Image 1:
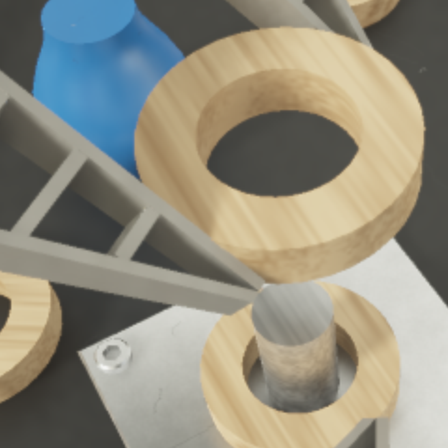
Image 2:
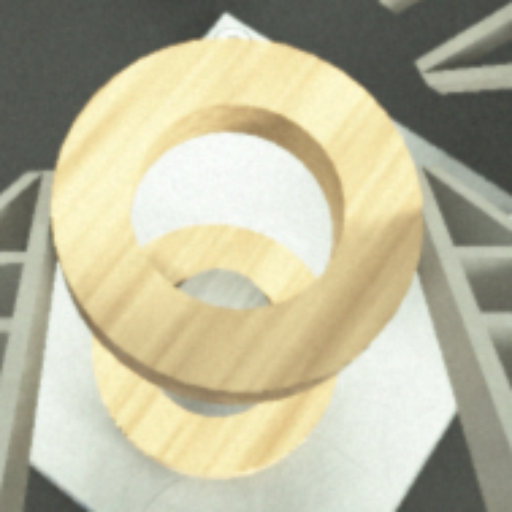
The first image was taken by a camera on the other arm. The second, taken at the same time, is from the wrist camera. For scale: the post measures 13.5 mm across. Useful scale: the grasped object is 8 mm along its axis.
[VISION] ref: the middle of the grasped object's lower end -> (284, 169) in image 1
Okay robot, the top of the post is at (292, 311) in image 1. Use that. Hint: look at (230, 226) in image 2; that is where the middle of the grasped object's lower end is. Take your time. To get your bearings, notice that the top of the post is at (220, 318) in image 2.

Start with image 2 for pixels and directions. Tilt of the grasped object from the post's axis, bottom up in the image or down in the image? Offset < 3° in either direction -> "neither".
neither
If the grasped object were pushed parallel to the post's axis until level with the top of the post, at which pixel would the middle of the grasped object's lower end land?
(218, 302)
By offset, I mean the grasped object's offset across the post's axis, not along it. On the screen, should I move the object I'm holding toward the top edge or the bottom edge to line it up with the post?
bottom
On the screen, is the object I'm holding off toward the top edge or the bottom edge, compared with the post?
top
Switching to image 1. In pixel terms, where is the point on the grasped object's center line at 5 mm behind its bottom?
(281, 144)
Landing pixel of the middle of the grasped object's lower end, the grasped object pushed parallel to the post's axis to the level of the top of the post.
(304, 314)
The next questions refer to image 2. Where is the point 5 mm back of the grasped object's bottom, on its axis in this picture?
(235, 210)
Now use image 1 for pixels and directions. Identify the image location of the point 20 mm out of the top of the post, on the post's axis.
(280, 234)
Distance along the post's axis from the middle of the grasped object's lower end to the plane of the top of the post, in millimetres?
34.3 mm
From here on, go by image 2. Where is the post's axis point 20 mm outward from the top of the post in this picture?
(226, 281)
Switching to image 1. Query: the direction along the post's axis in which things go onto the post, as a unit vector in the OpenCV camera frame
[0.03, 0.52, 0.86]
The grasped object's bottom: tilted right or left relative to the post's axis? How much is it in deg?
0°
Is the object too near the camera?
Yes
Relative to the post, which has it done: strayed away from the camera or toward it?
toward
